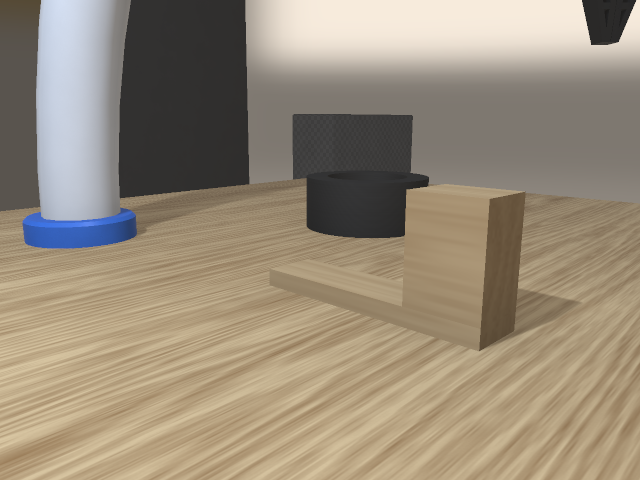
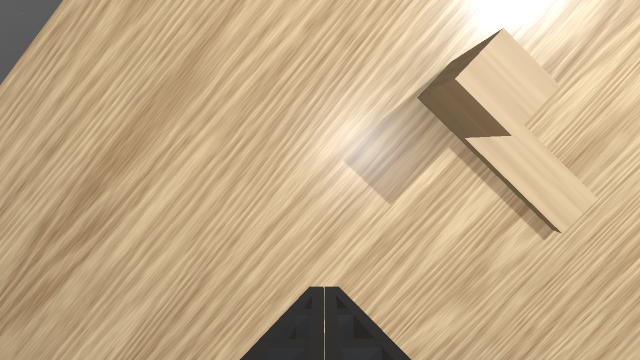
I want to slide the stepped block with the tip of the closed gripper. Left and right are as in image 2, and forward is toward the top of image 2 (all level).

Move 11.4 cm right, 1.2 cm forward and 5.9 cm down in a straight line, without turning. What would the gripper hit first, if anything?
Nothing
